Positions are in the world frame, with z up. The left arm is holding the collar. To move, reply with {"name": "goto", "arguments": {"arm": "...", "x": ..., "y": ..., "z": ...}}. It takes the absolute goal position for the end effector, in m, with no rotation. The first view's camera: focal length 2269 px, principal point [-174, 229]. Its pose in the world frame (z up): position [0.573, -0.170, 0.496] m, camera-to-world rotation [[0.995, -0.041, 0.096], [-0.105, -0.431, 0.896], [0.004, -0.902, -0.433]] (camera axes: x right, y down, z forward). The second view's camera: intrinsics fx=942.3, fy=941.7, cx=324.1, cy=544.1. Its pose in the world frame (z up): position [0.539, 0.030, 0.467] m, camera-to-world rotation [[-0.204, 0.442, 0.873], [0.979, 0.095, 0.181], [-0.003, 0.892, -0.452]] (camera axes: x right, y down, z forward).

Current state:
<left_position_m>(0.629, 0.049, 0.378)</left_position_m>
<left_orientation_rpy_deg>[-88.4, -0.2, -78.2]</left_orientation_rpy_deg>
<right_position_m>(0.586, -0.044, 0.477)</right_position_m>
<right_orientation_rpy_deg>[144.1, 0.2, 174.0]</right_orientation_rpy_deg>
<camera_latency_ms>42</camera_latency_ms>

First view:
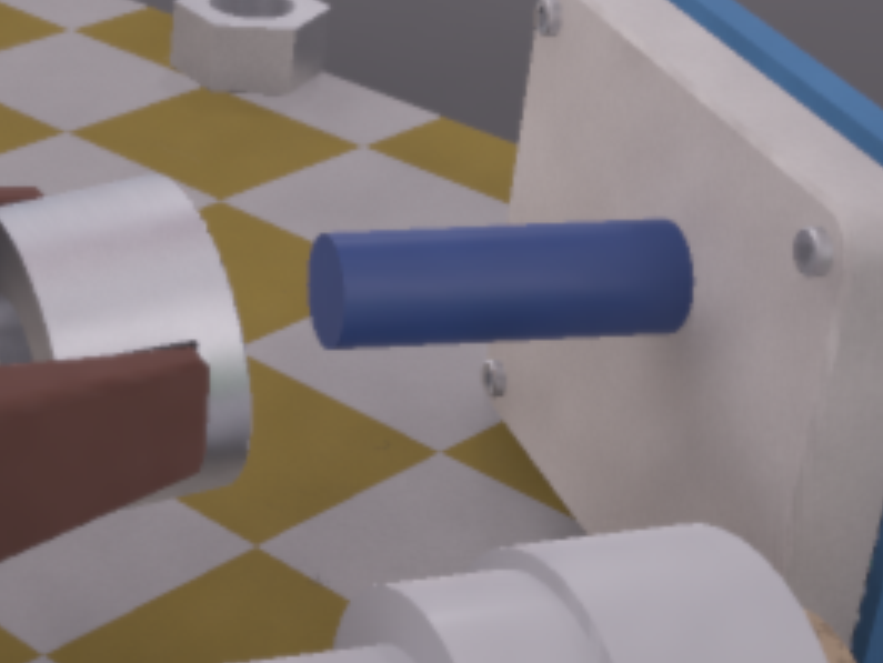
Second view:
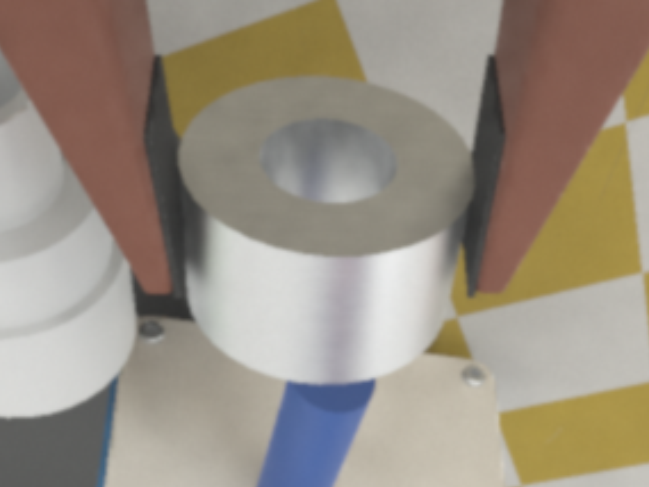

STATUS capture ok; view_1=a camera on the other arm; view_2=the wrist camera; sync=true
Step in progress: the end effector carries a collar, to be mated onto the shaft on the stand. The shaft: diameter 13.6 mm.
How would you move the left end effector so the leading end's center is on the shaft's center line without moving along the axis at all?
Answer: {"name": "goto", "arguments": {"arm": "left", "x": 0.629, "y": 0.055, "z": 0.379}}
